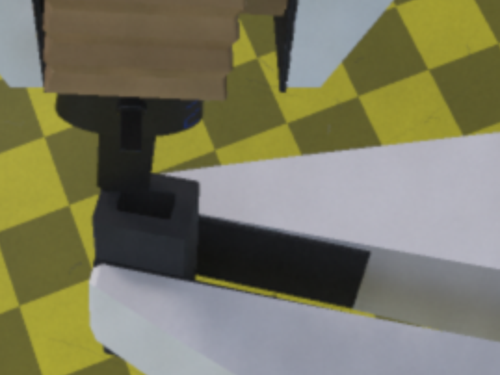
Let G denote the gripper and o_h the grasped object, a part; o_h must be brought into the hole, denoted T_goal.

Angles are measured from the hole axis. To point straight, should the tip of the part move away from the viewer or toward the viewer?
toward

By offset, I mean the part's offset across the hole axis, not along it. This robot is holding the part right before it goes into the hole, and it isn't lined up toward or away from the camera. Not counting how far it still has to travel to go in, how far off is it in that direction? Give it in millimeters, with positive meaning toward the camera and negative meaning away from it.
-2.1 mm

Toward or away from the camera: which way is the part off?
Away from the camera

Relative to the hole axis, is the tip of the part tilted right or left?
Left

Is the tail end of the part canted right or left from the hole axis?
Right

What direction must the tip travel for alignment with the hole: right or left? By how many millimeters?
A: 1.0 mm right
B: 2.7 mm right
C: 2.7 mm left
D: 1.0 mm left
B

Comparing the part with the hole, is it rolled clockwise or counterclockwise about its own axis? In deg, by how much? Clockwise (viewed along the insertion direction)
Counterclockwise, 13 degrees

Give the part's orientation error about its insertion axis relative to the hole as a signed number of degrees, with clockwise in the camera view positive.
-13°

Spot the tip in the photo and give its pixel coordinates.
x=122, y=184

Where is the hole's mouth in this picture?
x=146, y=201

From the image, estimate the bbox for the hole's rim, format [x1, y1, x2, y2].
[115, 184, 176, 219]

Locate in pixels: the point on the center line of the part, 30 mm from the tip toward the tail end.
x=137, y=24

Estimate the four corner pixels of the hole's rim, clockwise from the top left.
x=123, y=184, x=176, y=194, x=170, y=219, x=115, y=208

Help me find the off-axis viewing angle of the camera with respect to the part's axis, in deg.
31 degrees

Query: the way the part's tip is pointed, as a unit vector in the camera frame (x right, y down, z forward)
[-0.06, 0.58, 0.81]

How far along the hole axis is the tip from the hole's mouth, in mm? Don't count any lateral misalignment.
0.7 mm

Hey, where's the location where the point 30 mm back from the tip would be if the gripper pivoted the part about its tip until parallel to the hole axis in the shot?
x=113, y=6

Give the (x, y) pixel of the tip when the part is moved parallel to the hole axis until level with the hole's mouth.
x=122, y=187
